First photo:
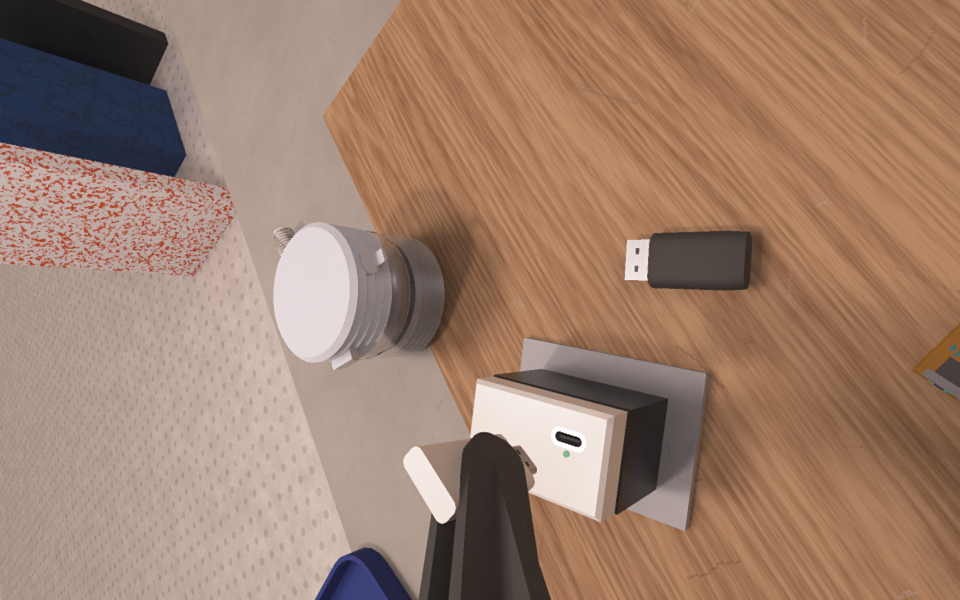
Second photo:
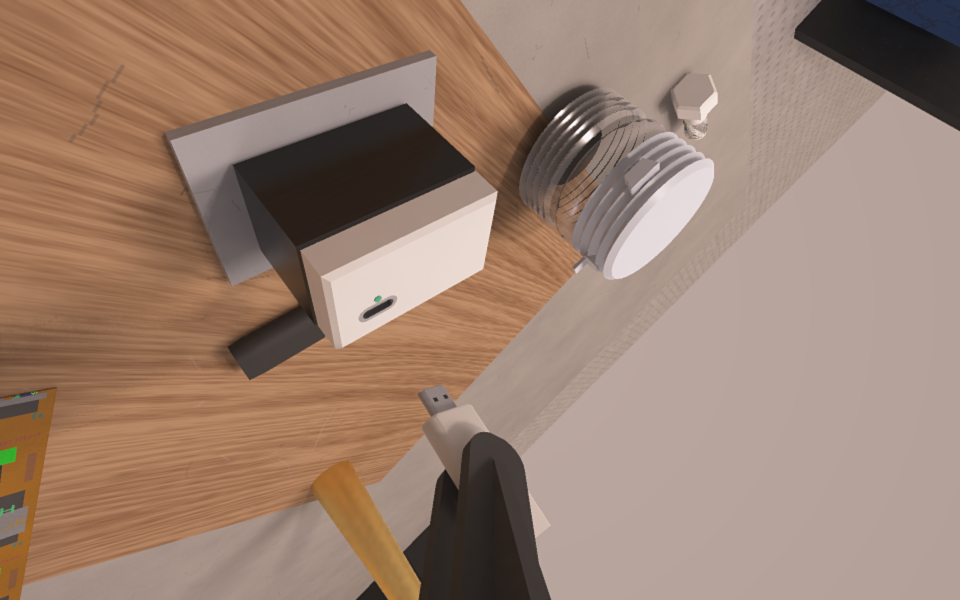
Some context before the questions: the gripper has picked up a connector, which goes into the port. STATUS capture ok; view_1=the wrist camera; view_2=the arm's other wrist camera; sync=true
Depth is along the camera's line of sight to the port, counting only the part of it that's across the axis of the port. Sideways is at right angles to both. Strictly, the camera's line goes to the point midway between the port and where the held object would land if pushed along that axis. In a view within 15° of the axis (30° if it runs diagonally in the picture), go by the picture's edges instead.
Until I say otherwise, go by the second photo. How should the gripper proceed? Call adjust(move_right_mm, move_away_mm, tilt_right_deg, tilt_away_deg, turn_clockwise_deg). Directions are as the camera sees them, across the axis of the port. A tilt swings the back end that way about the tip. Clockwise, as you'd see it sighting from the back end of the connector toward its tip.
adjust(2.4, 0.9, 6, -4, -36)

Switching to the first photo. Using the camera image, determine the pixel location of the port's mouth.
(568,439)

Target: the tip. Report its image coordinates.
(526,459)

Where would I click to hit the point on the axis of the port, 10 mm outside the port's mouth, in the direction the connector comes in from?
(550,445)

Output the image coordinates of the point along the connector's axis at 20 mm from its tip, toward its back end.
(482,470)

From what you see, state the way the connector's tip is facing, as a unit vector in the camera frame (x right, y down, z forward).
[0.55, 0.13, 0.83]

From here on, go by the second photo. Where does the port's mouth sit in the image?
(378,308)

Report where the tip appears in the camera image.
(430,389)

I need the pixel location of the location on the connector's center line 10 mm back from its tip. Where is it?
(453,425)

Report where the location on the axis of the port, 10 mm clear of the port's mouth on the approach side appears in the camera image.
(400,336)

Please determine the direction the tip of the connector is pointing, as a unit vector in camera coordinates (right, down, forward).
[-0.55, -0.76, 0.35]

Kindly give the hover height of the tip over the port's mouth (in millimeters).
25.7

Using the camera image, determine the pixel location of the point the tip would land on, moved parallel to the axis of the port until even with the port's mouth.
(369,313)

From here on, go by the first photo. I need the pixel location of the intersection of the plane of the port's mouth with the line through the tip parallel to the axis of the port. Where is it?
(575,442)
